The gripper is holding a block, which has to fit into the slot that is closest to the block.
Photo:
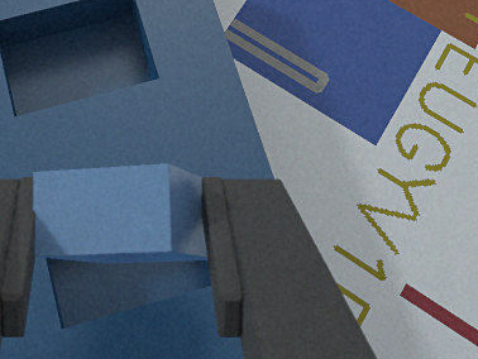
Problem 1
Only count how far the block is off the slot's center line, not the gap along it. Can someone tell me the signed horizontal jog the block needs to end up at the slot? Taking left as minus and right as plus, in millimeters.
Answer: -5.0 mm

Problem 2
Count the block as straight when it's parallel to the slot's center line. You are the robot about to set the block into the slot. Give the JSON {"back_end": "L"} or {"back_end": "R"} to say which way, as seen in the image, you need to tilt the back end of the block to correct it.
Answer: {"back_end": "R"}

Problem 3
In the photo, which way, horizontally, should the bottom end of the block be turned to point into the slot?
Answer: Left

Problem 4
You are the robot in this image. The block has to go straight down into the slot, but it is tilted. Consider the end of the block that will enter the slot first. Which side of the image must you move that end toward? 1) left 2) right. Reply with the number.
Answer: 1

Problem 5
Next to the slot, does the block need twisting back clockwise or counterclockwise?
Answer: counterclockwise

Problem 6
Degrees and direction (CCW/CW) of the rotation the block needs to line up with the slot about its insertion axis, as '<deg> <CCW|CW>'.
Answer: 15.4 CCW

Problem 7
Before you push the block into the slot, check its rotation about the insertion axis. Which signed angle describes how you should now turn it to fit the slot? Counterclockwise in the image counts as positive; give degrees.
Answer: +15.4°

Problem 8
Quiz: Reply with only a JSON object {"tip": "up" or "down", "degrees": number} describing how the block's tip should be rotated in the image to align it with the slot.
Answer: {"tip": "down", "degrees": 7.8}

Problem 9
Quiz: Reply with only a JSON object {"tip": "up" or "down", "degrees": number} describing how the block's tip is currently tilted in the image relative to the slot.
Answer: {"tip": "up", "degrees": 7.8}

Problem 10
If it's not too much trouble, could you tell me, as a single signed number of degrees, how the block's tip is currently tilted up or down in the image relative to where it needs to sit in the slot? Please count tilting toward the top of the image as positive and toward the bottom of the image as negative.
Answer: +7.8°
